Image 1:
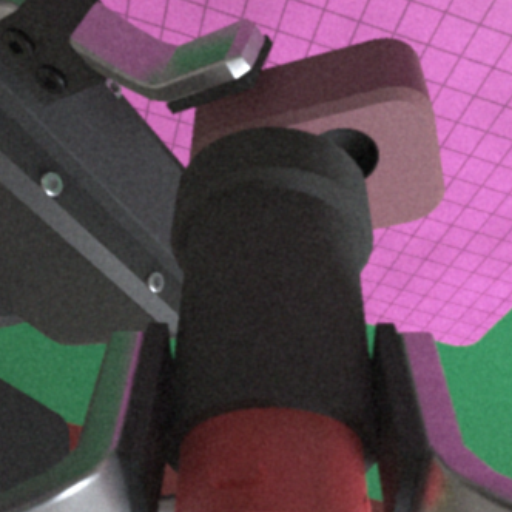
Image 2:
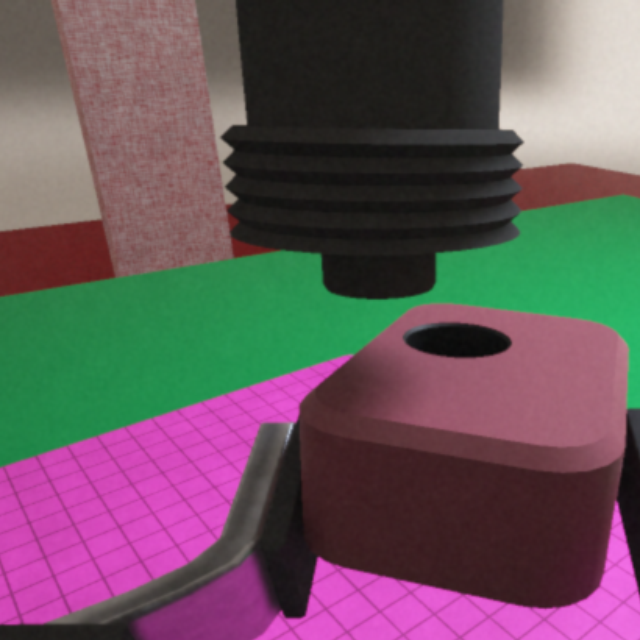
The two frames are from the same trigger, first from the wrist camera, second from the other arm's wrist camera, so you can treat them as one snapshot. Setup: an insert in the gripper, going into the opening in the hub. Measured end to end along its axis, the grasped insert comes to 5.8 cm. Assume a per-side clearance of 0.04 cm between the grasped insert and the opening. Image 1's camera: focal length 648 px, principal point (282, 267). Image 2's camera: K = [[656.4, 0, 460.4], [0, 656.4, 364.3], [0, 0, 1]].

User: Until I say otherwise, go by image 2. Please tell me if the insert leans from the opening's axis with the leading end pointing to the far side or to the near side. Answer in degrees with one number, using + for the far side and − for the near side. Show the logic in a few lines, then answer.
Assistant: Leading end at (380, 286)
20 mm back along its center line: (374, 83)
If it were straight, that would be at (382, 84)
The difference has a component of 0.3 px to the far side
At about 0.83 px/mm, that's 0.3 / 0.83 = 0.4 mm
Its back end leans asin(0.4 / 20) = 1° that way, so its leading end points to the near side
Answer: -1

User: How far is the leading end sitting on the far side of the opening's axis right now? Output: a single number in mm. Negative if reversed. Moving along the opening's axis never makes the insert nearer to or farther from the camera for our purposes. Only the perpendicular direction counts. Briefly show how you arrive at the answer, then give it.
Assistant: Image 2: leading end at (380, 286), opening at (457, 338)
Image 1: leading end at (272, 179), opening at (340, 159)
Let g be the gap along the axis, d the offset away from image 2's camera, and s the offset to the right in image 2
s ≈ -9.1 mm
In image 2 it looks 5.2 mm out along the axis: 0.95 g + 0.32 d + 0.02 s = 5.2
In image 1 it looks -11.2 mm across the axis (right is positive): 0.91 d + 0.42 s = -11.2
Solving: g = 8.4 mm, d = -8.1 mm
Answer: -8.1

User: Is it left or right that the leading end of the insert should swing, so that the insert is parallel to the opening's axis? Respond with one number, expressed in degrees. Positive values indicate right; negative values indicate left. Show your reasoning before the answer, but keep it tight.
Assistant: Leading end at (380, 286)
20 mm back along its center line: (374, 83)
If it were straight, that would be at (382, 84)
The difference has a component of 7.8 px left
At about 10.41 px/mm, that's 7.8 / 10.41 = 0.7 mm
Its back end leans asin(0.7 / 20) = 2° that way, so its leading end points right
Answer: -2

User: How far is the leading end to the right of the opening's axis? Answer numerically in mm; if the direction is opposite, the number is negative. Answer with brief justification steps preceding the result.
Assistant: Leading end at (380, 286), opening at (457, 338)
Gap along the axis ≈ 8.4 mm
Pushed straight in, it lands at (379, 359)
Its miss has a component of 77.1 px left
Scale that way ≈ 8.47 px/mm
Offset = 77.1 / 8.47 = 9.1 mm
Answer: -9.1
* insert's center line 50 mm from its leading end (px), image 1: (271, 477)
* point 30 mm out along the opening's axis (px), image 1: (355, 297)
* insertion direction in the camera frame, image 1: [-0.02, -0.77, 0.64]
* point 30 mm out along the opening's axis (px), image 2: (472, 76)
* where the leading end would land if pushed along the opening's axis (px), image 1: (272, 145)

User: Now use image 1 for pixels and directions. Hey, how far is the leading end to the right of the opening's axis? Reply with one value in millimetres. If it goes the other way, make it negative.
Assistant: -11.5
